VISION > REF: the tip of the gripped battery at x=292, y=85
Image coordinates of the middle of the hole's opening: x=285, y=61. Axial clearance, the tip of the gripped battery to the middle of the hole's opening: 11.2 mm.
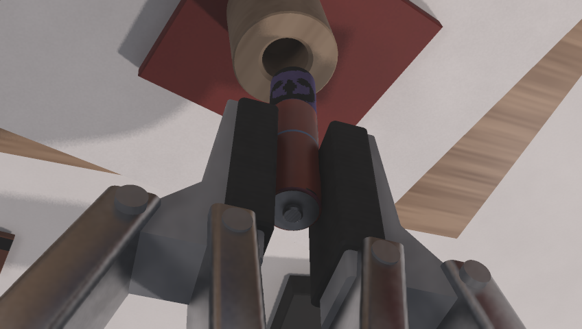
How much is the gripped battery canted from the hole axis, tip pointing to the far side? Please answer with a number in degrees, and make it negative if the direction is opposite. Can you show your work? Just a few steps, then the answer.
Tip at x=292, y=85
30 mm back along its center line: x=292, y=163
If it were straight, that would be at x=314, y=167
The difference has a component of 8.2 px to the near side
At about 3.84 px/mm, that's 8.2 / 3.84 = 2.1 mm
Its rear end leans asin(2.1 / 30) = 4° that way, so its tip points to the far side
Answer: 4

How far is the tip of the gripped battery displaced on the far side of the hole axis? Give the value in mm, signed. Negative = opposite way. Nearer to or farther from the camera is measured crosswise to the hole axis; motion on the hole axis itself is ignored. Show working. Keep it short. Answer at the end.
Tip at x=292, y=85, hole at x=285, y=61
Gap along the axis ≈ 11.2 mm
Pushed straight in, it lands at x=286, y=61
Its miss has a component of 0.2 px to the far side
Scale that way ≈ 3.49 px/mm
Offset = 0.2 / 3.49 = 0.1 mm
Answer: 0.1

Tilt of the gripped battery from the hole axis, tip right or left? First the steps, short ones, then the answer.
Tip at x=292, y=85
30 mm back along its center line: x=292, y=163
If it were straight, that would be at x=314, y=167
The difference has a component of 19.5 px left
At about 5.09 px/mm, that's 19.5 / 5.09 = 3.8 mm
Its rear end leans asin(3.8 / 30) = 7° that way, so its tip points right
Answer: right

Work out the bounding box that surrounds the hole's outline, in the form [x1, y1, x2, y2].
[262, 39, 309, 81]

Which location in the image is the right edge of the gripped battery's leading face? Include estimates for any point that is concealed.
x=313, y=81

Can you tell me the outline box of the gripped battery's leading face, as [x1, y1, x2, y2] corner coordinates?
[271, 66, 314, 103]

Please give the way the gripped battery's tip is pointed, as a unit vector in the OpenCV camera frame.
[0.00, -0.61, 0.79]
